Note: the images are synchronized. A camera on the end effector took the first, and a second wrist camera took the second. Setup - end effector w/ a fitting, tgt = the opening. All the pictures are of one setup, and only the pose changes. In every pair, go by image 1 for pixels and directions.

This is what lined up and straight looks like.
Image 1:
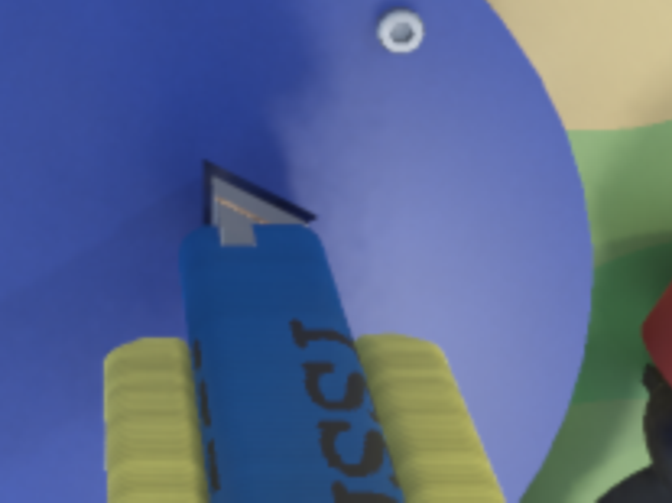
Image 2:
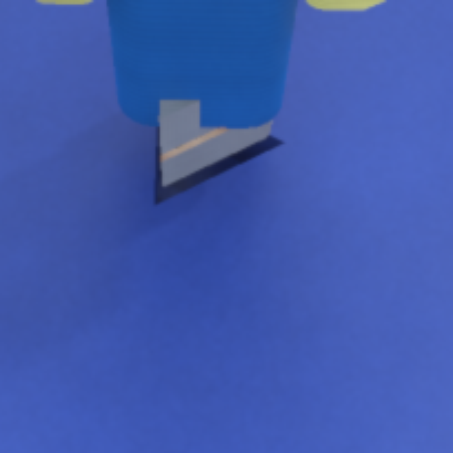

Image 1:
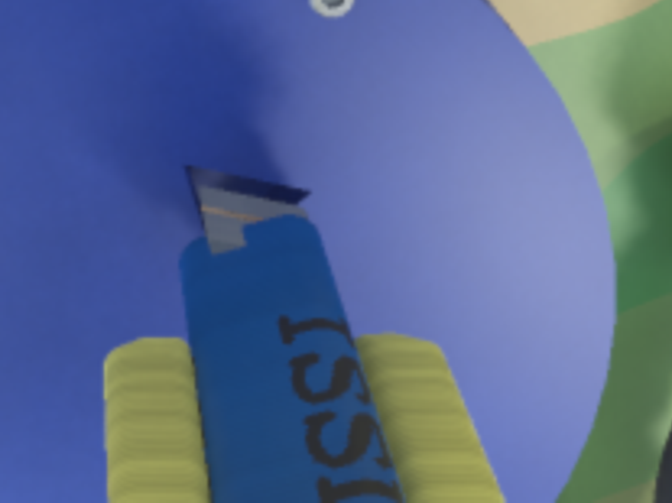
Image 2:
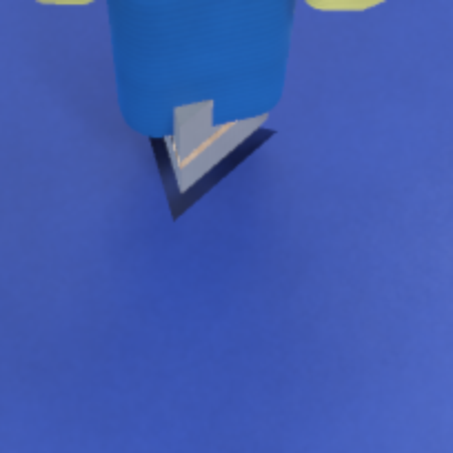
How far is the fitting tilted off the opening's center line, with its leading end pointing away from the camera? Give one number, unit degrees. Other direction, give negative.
0
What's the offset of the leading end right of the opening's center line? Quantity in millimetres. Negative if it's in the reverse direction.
0.3
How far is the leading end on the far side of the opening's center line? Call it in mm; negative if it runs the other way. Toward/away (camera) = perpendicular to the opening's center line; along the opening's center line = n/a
0.1
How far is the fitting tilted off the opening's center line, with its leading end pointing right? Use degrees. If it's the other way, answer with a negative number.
0
